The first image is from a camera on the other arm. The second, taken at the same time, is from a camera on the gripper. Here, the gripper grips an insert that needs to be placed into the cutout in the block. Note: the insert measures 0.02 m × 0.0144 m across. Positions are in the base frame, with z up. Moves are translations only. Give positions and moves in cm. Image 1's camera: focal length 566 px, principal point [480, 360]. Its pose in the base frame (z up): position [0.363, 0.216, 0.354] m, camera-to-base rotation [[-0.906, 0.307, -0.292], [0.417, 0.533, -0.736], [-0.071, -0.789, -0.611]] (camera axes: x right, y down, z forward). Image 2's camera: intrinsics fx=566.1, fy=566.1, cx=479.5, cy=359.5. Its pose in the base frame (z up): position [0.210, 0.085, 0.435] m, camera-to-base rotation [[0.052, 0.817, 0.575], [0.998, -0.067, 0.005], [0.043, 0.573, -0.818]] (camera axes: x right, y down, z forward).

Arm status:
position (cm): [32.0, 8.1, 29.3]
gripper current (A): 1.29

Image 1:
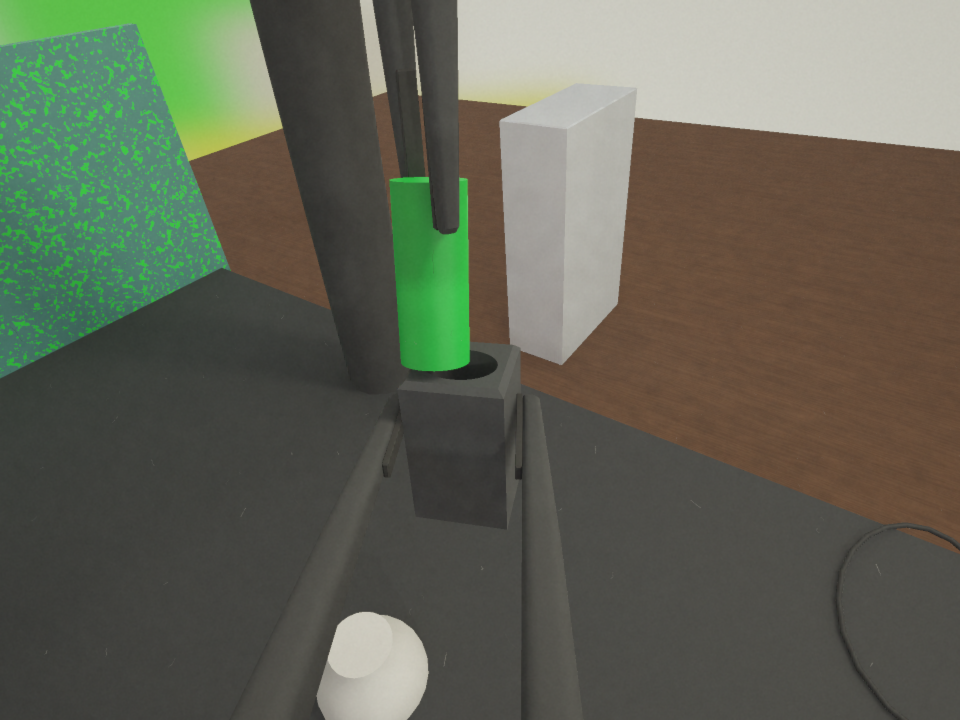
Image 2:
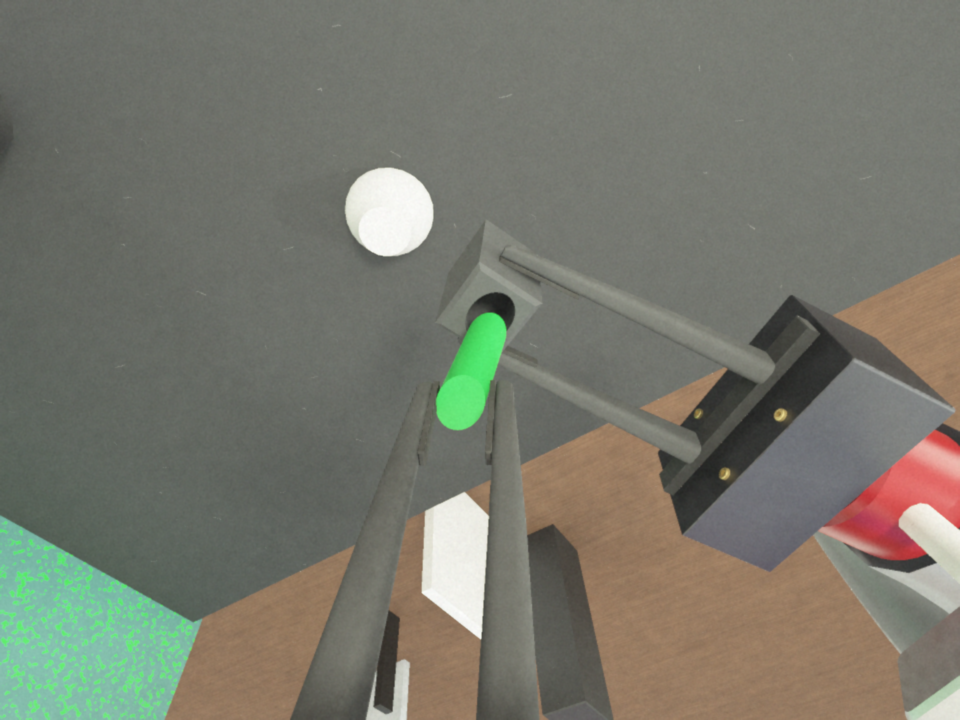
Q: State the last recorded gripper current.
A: 1.29 A

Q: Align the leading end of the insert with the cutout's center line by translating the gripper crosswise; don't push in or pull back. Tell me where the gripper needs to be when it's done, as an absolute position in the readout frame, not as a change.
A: [31.3, 8.3, 29.3]

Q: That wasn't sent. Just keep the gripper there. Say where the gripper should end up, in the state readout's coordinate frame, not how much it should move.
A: [32.0, 8.1, 29.3]
